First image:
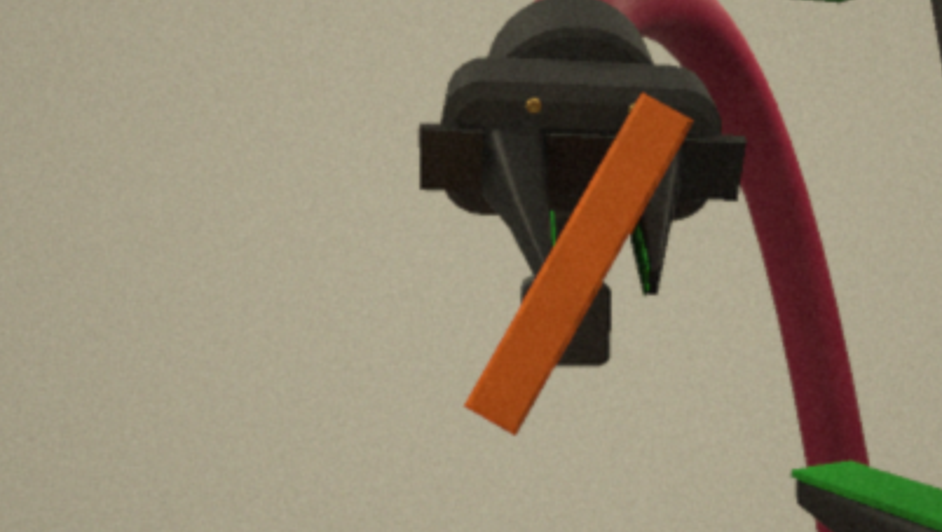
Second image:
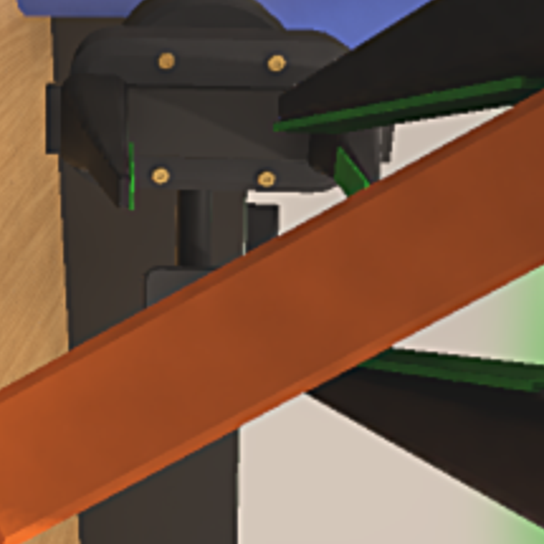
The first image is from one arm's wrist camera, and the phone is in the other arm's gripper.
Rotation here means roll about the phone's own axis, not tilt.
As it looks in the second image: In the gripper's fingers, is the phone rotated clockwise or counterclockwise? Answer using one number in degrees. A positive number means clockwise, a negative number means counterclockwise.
-28
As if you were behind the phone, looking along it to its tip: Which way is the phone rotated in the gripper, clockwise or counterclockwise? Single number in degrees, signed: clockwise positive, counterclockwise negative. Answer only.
-28
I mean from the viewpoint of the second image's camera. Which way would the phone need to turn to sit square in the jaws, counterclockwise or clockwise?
Clockwise
